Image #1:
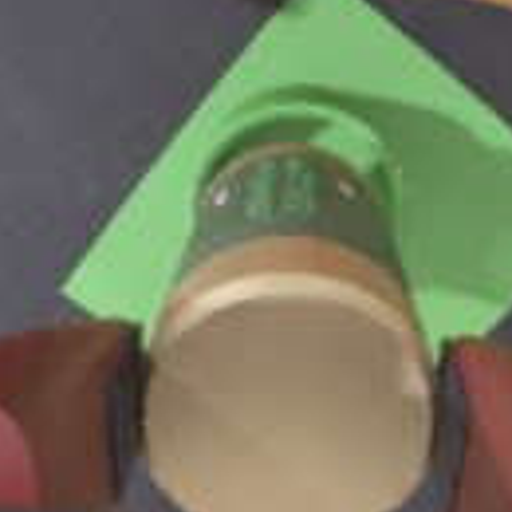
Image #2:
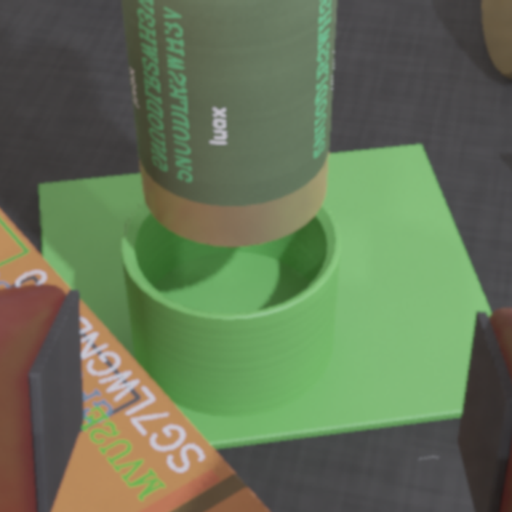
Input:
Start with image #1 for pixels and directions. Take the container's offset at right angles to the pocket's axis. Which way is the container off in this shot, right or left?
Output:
It's off to the left.
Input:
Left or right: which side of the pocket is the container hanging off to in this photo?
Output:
left
